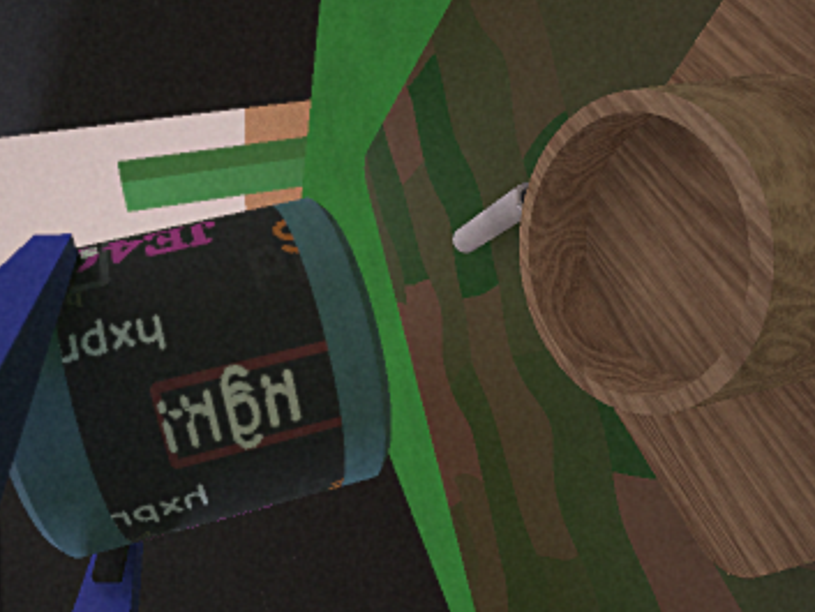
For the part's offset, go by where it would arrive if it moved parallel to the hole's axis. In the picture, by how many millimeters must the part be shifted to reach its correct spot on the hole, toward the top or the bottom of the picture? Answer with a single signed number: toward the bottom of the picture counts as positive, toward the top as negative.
-5.0 mm
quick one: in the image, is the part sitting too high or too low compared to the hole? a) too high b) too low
b
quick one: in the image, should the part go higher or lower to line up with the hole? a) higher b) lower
a
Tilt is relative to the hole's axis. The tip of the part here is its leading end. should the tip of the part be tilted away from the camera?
yes
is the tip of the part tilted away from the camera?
no
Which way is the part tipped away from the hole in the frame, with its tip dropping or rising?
rising
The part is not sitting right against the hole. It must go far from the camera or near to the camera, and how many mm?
Near to the camera, by 5.7 mm.
